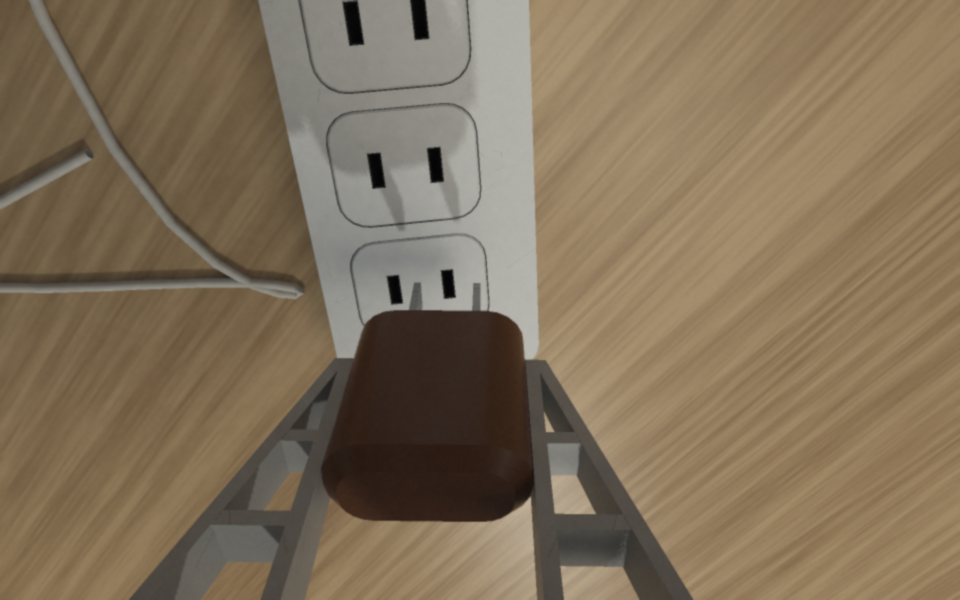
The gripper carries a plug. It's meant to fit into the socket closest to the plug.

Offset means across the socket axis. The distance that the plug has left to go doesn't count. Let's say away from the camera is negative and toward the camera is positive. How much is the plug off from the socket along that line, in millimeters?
+4 mm
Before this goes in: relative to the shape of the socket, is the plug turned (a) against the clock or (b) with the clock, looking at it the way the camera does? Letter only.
b
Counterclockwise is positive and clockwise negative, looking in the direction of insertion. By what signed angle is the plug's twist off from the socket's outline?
-4°
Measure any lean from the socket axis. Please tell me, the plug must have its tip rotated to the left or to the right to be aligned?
To the left.
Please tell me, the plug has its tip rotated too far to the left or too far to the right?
Too far to the right.
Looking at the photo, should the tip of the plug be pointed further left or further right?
It should be pointed further left.
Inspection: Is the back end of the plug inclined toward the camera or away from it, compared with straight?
The back end is inclined 6° away from the camera.
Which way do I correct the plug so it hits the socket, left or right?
left
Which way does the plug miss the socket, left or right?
right
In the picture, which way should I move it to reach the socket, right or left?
left
